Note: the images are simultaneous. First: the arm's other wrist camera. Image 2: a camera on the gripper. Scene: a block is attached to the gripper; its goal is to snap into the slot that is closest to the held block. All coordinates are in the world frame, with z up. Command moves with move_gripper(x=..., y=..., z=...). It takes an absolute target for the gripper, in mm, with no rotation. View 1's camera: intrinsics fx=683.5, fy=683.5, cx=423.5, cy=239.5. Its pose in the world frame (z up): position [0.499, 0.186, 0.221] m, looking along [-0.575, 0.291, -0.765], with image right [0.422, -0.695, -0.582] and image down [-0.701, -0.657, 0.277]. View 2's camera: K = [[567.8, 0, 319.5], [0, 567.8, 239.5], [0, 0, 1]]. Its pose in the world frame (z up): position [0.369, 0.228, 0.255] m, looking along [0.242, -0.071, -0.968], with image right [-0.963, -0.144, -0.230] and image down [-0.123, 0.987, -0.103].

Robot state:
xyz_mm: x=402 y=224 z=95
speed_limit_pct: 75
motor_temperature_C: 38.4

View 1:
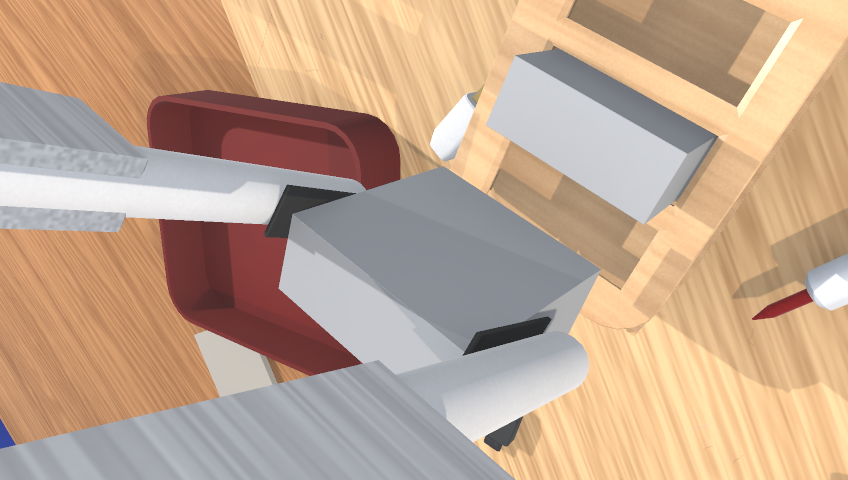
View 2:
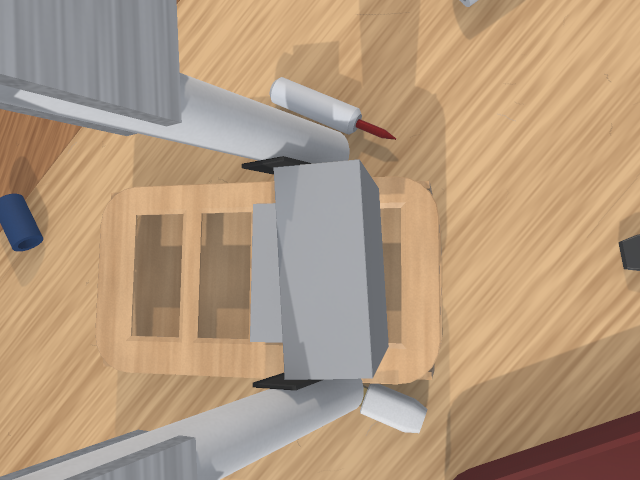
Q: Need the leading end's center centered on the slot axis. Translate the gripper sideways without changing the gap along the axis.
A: move_gripper(x=401, y=224, z=95)
